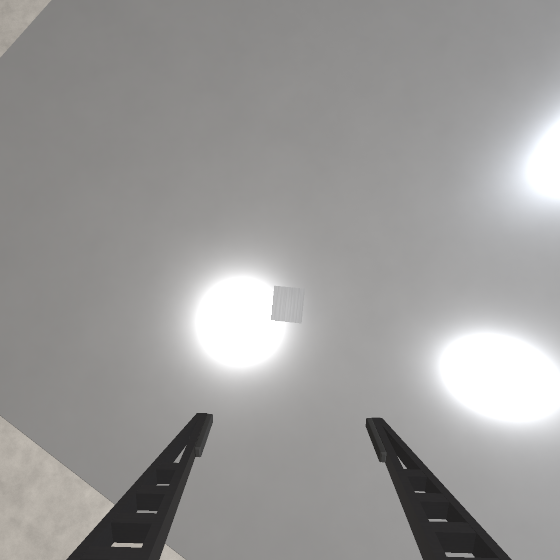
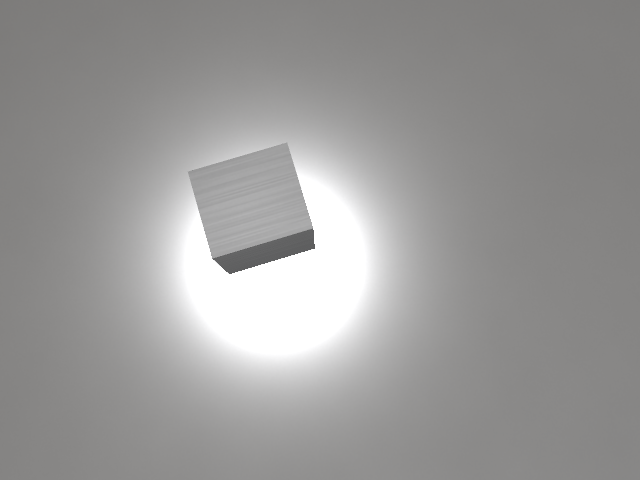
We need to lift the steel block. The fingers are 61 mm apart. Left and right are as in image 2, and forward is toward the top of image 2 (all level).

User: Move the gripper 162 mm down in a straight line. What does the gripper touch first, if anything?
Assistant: Nothing
